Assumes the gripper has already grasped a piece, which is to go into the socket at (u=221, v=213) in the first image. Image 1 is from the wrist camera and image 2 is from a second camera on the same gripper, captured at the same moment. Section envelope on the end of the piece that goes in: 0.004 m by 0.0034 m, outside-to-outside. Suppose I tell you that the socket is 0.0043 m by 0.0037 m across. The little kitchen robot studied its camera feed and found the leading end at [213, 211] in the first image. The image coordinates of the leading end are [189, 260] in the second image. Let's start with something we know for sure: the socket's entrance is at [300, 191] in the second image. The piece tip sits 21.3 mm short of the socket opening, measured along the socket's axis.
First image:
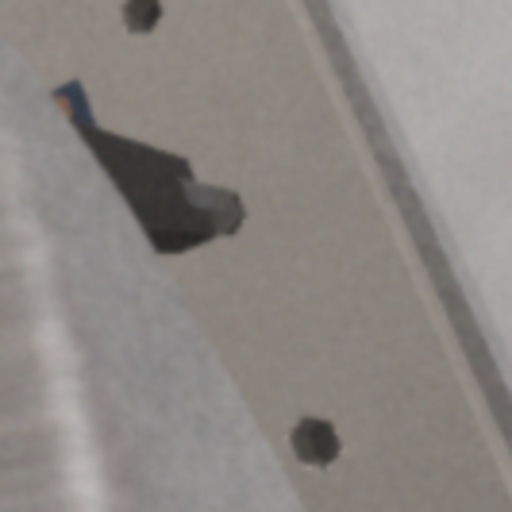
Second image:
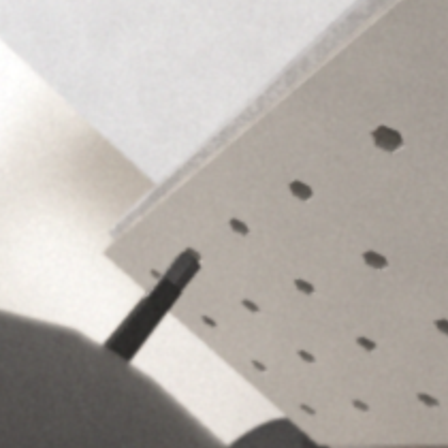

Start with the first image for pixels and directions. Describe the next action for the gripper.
Shift the piece 8.5 mm further from the camera. Then slide it straight in.
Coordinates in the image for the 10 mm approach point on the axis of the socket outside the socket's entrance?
[170, 204]
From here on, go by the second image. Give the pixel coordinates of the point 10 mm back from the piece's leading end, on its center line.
[146, 315]
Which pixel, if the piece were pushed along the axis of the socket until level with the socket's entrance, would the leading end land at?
[281, 146]
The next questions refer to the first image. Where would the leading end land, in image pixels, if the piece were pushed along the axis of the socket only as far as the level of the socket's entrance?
[322, 231]
